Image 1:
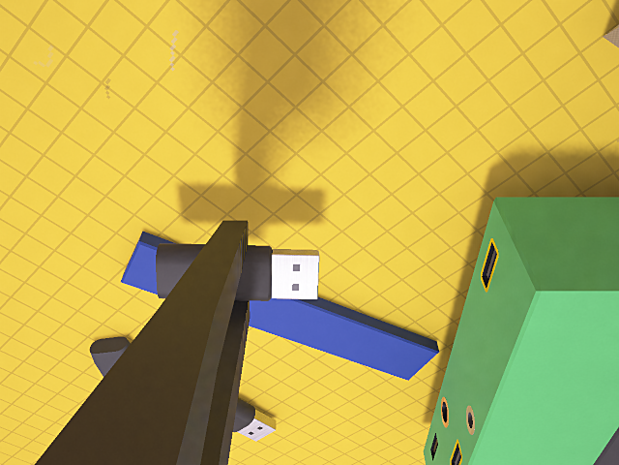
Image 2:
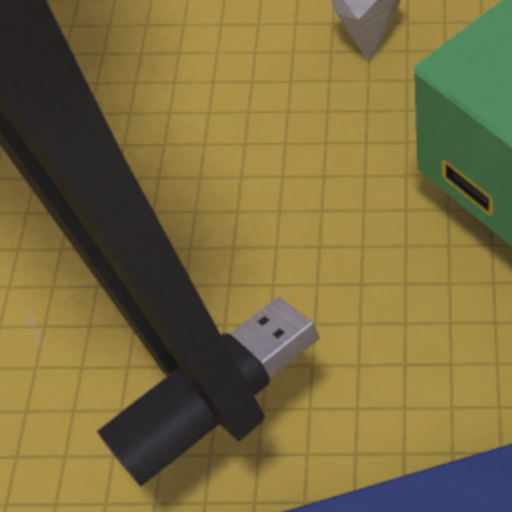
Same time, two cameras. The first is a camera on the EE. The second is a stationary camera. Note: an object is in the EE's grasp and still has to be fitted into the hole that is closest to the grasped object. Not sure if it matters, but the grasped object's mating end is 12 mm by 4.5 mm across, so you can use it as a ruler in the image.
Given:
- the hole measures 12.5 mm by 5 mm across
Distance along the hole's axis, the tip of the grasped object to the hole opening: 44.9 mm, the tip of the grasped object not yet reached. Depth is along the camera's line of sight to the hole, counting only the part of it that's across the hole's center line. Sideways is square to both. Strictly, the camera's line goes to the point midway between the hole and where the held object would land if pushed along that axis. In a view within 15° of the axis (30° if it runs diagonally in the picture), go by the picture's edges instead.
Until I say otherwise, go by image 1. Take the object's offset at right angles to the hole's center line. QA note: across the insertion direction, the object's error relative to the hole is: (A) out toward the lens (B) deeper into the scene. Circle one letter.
A
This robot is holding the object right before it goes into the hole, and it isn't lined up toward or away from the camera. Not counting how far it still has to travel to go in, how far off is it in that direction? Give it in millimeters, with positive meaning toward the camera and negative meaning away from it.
+2.8 mm
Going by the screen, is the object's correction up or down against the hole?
The correction is up on the screen.
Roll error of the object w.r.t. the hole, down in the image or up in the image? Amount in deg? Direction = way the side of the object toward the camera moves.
22 deg up
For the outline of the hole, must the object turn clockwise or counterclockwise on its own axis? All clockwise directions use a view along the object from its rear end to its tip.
clockwise
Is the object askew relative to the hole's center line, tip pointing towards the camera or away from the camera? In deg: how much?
1 deg away
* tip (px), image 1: [318, 274]
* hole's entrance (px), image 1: [489, 265]
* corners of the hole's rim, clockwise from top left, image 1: [492, 241], [497, 254], [486, 289], [481, 276]
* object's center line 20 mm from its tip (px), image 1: [239, 272]
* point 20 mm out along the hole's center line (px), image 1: [412, 265]
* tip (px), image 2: [299, 316]
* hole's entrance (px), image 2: [467, 187]
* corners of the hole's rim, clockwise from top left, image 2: [445, 163], [489, 198], [488, 212], [445, 176]
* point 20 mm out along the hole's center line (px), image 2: [396, 246]
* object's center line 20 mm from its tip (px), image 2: [212, 384]
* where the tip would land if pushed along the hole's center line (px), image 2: [466, 176]
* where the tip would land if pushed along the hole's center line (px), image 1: [493, 274]
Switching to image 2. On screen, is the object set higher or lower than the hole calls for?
higher
